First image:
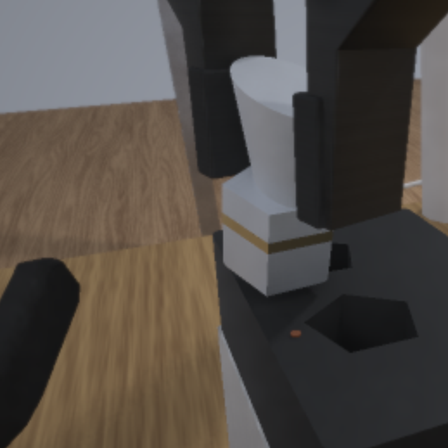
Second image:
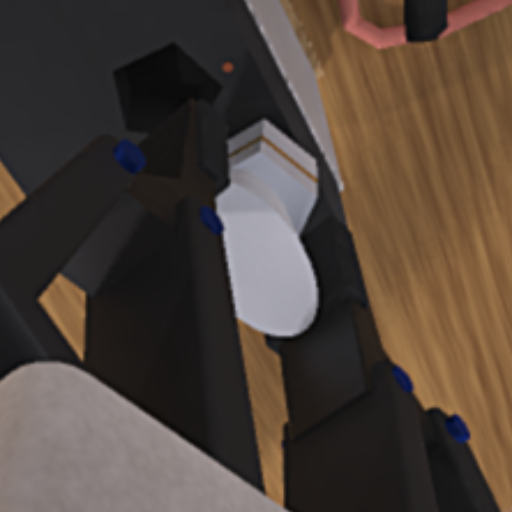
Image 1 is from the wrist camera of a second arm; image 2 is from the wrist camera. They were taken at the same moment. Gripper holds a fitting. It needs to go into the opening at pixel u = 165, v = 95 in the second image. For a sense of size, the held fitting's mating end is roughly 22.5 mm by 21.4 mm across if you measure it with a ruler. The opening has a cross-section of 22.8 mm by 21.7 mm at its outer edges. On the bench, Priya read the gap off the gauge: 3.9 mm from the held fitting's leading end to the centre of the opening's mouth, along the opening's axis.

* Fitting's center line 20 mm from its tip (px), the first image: (283, 185)
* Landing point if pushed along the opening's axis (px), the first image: (280, 280)
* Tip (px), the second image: (261, 170)
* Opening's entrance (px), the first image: (364, 320)

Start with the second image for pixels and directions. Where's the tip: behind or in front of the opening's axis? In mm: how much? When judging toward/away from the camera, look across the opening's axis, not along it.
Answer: 17 mm behind

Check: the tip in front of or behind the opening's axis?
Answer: Behind

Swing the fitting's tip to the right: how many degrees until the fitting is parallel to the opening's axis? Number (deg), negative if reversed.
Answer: -6

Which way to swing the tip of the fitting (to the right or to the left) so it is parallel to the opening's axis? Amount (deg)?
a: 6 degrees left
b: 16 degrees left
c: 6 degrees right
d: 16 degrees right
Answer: a

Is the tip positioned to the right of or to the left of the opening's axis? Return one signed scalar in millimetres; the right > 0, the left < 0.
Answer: 19

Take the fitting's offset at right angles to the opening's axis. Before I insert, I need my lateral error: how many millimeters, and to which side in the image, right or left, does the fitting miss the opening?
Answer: 19 mm, right
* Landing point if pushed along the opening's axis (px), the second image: (260, 160)
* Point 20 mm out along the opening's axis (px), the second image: (162, 145)
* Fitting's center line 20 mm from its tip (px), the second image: (256, 209)

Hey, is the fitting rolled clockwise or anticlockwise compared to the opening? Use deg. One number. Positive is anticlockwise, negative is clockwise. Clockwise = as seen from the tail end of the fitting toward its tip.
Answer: 7

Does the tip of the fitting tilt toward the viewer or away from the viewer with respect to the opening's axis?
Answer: Away

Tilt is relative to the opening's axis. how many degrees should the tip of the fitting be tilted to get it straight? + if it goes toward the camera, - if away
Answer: +11°
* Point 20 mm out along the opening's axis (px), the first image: (366, 227)
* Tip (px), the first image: (279, 264)
